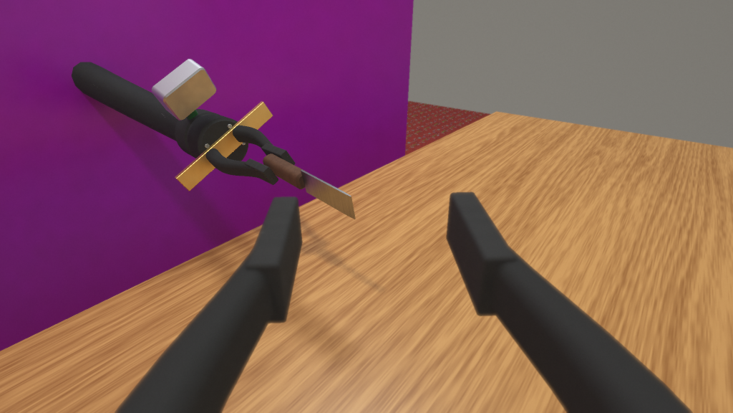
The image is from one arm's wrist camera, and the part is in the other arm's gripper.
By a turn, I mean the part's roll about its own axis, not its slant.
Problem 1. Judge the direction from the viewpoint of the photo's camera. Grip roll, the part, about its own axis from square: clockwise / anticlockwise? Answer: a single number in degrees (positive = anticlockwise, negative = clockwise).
-16
